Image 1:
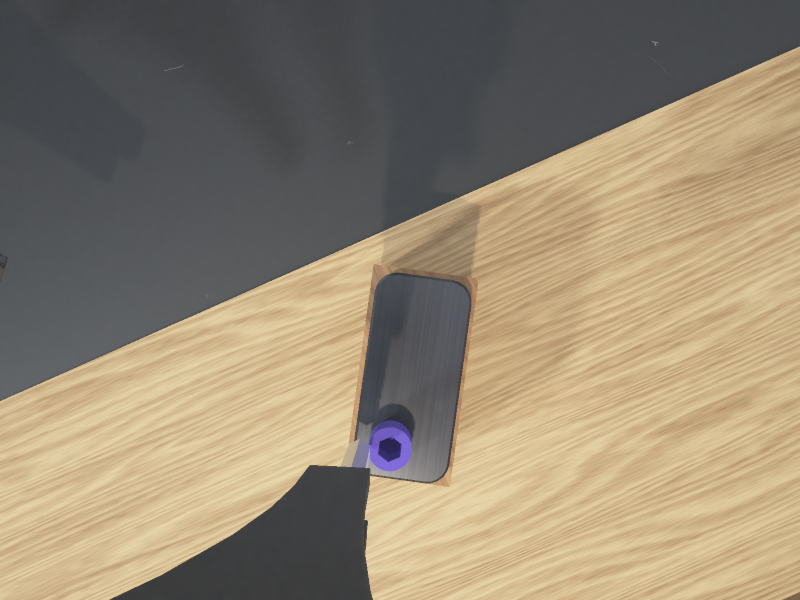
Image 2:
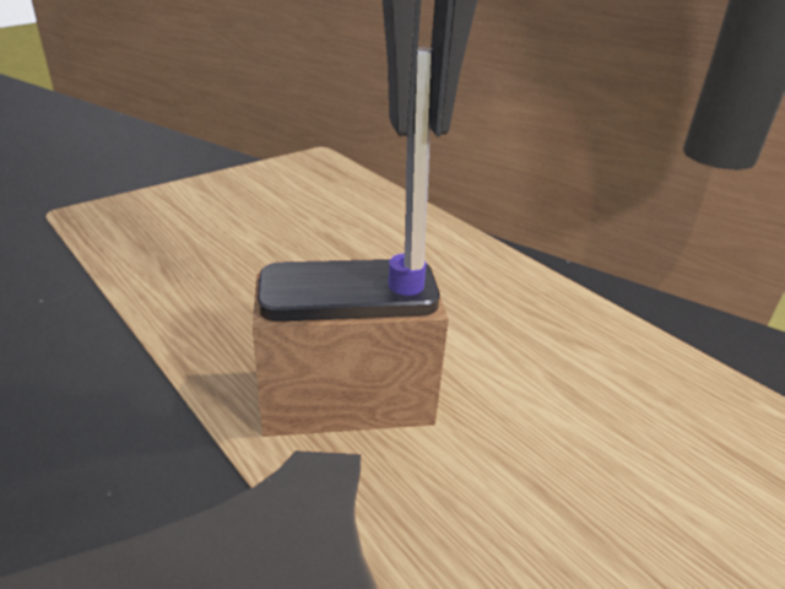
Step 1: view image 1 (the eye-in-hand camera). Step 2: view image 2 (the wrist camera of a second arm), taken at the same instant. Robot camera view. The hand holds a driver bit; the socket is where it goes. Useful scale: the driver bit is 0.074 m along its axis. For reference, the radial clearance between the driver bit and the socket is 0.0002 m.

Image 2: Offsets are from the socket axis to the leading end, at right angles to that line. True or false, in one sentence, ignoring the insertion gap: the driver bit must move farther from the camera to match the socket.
True, it must move farther from the camera.
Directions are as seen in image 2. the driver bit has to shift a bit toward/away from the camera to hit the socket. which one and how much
away, 9.0 mm
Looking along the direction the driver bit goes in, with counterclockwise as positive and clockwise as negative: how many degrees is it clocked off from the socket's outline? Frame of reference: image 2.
5°
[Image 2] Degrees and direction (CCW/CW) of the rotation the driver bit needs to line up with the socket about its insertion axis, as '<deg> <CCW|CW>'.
5 CW
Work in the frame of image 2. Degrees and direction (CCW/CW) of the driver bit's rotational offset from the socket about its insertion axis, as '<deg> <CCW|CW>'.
5 CCW
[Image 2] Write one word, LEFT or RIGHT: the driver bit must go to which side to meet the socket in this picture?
LEFT
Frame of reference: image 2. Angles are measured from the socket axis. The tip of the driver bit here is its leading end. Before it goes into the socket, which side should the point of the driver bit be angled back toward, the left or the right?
It should be angled back toward the left.
